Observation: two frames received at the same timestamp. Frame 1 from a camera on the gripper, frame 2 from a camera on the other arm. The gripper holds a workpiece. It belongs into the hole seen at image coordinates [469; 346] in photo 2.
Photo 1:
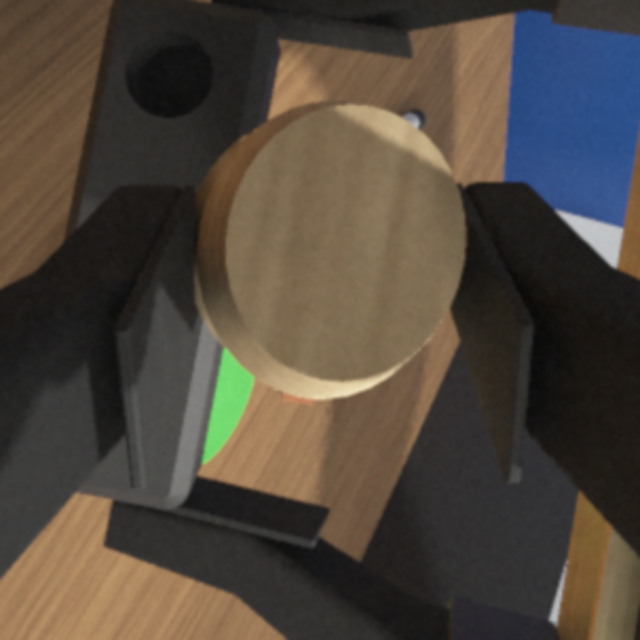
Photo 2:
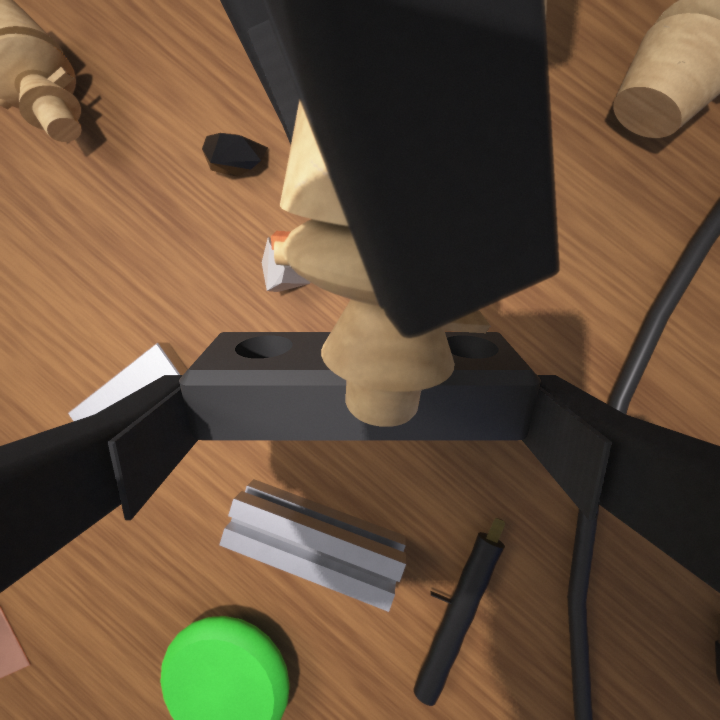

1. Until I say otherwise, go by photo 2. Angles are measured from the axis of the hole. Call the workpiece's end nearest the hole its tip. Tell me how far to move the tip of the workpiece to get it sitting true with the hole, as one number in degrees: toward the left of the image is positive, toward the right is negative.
-5°
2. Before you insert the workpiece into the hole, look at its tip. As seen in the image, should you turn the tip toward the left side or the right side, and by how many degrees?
The right side, 5 degrees
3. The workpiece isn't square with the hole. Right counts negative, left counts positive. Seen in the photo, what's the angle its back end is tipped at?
-5°
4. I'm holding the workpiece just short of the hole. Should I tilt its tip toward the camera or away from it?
Toward the camera.
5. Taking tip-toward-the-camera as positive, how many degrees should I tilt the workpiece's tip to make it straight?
2 degrees
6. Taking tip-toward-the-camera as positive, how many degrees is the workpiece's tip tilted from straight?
-2 degrees
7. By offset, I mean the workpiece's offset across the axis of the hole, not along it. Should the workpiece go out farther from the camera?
Yes
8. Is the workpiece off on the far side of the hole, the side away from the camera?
No
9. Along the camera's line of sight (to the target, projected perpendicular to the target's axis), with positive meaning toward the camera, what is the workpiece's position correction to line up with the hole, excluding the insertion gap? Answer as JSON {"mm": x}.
{"mm": -29.5}
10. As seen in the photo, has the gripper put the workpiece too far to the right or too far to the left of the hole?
It has put it too far to the left.
